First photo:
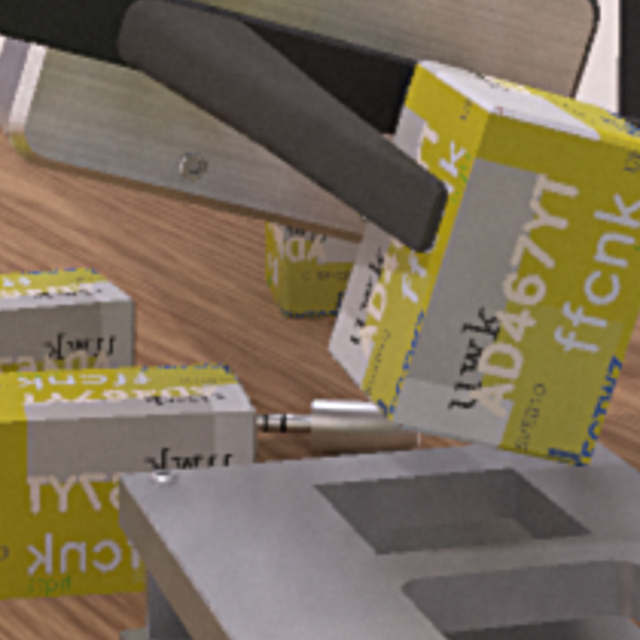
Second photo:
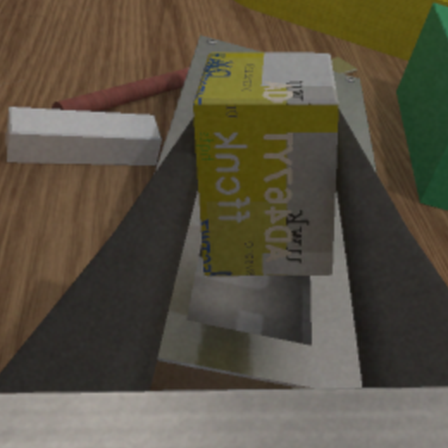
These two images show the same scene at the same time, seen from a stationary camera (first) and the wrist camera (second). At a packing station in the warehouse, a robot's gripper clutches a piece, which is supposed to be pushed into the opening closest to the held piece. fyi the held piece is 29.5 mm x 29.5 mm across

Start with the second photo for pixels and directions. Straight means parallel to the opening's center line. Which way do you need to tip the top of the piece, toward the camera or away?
toward
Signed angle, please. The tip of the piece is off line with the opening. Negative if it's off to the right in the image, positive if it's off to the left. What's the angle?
-17°
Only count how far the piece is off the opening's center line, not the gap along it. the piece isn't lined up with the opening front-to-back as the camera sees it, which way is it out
back, away from the camera
